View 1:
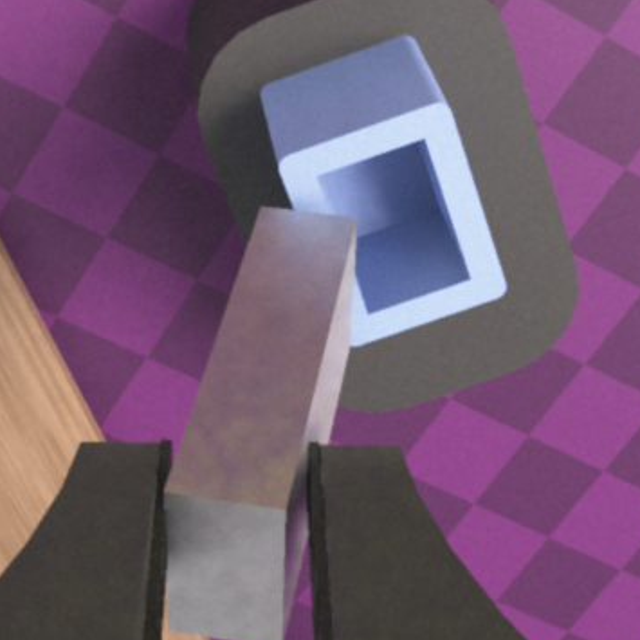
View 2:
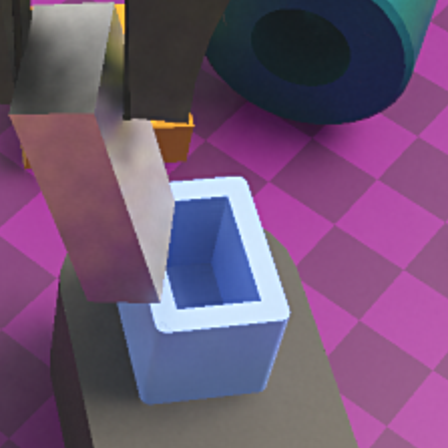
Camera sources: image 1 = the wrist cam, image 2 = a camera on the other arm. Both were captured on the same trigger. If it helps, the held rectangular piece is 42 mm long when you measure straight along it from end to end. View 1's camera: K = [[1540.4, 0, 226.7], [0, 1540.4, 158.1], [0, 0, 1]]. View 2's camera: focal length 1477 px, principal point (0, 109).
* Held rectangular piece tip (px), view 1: (306, 276)
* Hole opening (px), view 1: (395, 229)
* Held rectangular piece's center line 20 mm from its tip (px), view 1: (272, 401)
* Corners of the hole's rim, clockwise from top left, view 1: (316, 176), (424, 138), (471, 279), (367, 315)
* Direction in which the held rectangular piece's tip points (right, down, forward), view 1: [0.21, -0.52, 0.83]
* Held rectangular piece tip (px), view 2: (132, 250)
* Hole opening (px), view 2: (203, 250)
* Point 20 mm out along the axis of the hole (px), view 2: (225, 158)
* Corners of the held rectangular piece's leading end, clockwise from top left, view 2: (105, 200), (175, 200), (160, 303), (88, 301)
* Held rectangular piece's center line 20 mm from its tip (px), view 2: (101, 165)
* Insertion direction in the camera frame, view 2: [-0.04, 0.66, 0.75]
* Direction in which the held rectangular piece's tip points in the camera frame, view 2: [0.26, 0.61, 0.75]
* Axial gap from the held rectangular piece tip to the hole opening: 2 mm
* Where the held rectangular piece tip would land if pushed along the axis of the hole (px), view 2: (130, 260)
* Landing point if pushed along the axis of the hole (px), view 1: (303, 264)

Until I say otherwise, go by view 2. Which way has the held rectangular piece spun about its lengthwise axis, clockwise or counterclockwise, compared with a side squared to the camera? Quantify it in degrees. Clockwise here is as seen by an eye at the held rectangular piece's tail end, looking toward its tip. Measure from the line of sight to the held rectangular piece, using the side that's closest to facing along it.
24.3° clockwise

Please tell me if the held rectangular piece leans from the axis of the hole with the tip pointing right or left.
Right

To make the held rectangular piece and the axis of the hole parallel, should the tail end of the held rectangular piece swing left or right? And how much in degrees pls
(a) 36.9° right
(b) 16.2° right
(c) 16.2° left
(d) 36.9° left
b

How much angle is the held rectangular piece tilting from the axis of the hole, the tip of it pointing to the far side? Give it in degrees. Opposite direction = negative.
7.0

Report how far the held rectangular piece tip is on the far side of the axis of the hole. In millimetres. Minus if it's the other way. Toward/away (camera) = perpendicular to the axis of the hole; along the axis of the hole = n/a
-4

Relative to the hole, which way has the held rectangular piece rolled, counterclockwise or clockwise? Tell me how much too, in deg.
19.8° clockwise

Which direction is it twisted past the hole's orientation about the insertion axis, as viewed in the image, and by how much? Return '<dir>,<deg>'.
clockwise,19.8
